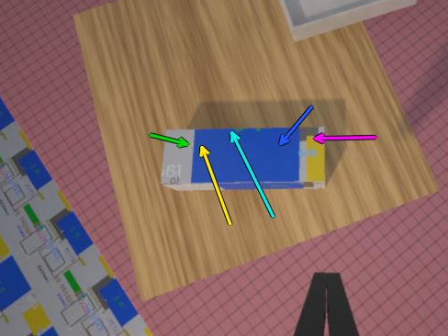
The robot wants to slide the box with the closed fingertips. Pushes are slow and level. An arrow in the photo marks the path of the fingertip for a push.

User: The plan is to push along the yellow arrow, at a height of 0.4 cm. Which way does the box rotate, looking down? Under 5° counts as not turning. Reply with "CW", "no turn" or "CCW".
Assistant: CW
